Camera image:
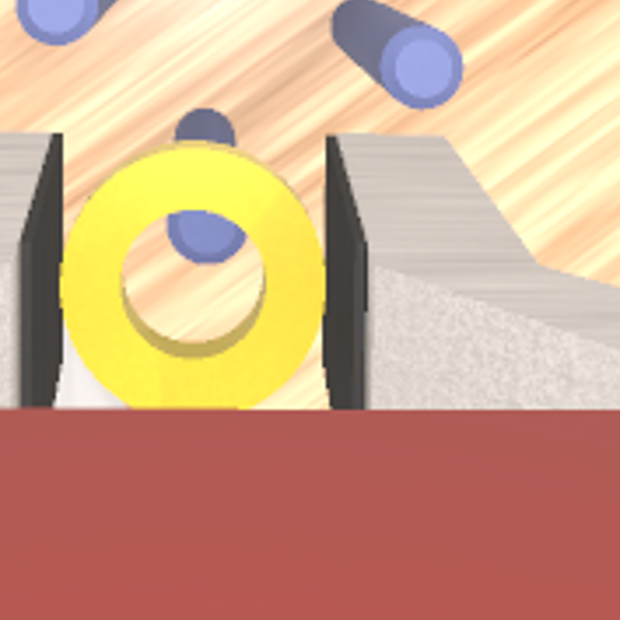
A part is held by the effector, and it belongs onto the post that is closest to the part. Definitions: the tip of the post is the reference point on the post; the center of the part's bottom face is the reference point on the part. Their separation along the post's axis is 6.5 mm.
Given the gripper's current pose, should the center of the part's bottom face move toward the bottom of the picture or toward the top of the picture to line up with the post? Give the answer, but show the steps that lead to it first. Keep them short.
Leading end at (193, 270), post at (207, 224)
Gap along the axis ≈ 6.5 mm
Pushed straight on, it lands at (193, 255)
Its miss has a component of 30.4 px toward the bottom of the picture
Scale that way ≈ 11.0 px/mm
Offset = 30.4 / 11.0 = 2.8 mm
Answer: Up
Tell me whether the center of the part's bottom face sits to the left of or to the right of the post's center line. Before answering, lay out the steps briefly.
Leading end at (193, 270), post at (207, 224)
Gap along the axis ≈ 6.5 mm
Pushed straight on, it lands at (193, 255)
Its miss has a component of 14.4 px left
Scale that way ≈ 10.76 px/mm
Offset = 14.4 / 10.76 = 1.3 mm
Answer: Left
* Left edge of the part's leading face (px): (65, 270)
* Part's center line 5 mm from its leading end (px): (193, 282)
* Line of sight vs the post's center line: 11°
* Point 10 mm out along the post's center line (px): (208, 246)
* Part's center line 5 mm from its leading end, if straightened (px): (193, 282)
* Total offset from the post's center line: 3.1 mm
